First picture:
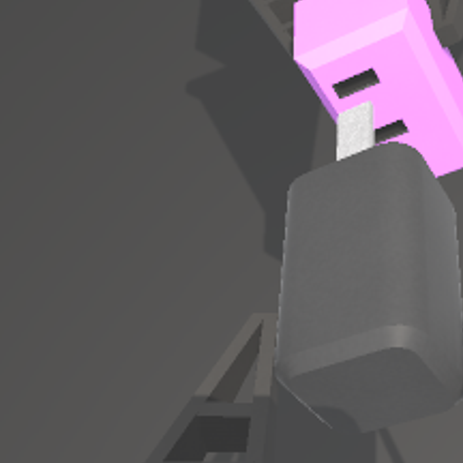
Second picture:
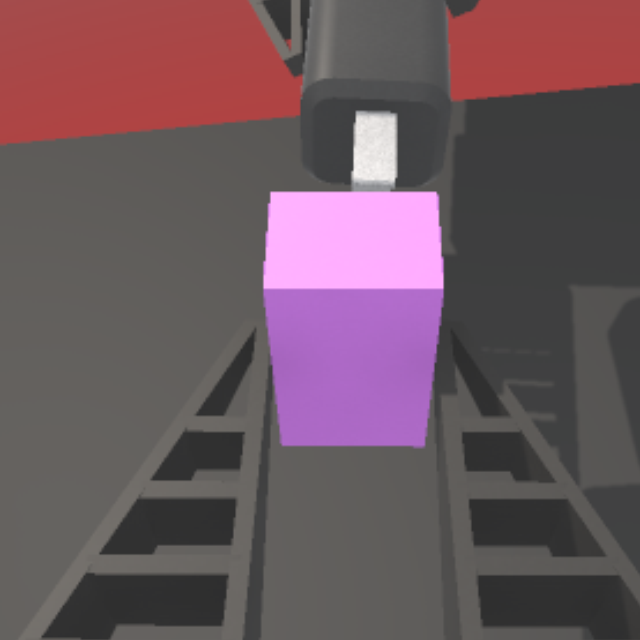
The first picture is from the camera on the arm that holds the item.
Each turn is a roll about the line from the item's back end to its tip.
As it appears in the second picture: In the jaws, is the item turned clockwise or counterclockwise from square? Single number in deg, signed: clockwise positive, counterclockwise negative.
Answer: 27

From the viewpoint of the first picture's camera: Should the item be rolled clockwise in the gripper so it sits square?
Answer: yes
